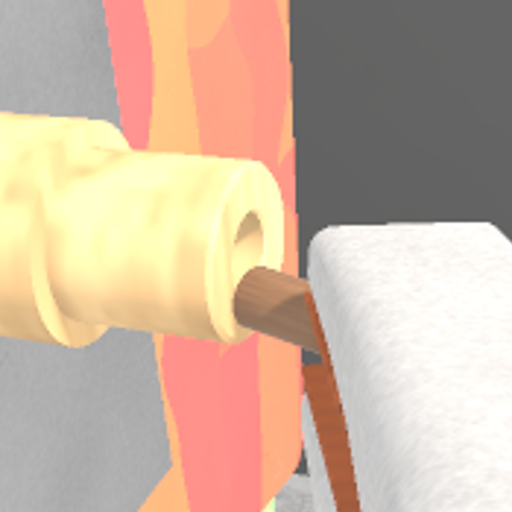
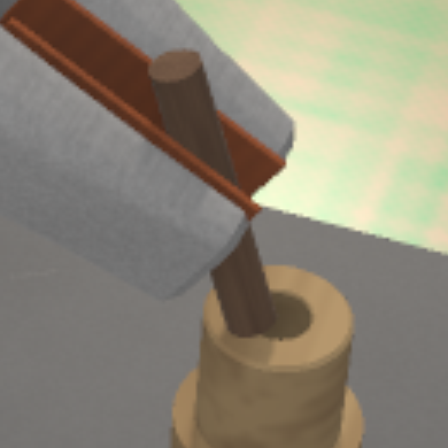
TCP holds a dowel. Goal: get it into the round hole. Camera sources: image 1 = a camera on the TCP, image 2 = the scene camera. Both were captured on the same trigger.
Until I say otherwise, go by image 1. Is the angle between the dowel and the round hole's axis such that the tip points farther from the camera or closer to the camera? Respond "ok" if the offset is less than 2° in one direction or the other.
Farther
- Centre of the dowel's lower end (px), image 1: x=254, y=296
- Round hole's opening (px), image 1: x=250, y=253
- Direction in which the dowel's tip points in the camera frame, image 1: [-0.67, -0.29, 0.68]
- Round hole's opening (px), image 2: x=278, y=314
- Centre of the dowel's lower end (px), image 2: x=251, y=320
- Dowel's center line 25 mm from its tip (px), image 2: x=184, y=95
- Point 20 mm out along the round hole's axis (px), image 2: x=295, y=148
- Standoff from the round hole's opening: 0.9 mm
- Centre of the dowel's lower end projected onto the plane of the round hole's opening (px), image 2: x=250, y=327
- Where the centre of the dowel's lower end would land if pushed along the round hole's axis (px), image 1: x=243, y=295
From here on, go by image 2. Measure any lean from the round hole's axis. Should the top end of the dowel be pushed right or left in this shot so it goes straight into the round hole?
Right.
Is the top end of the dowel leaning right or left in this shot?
Left.
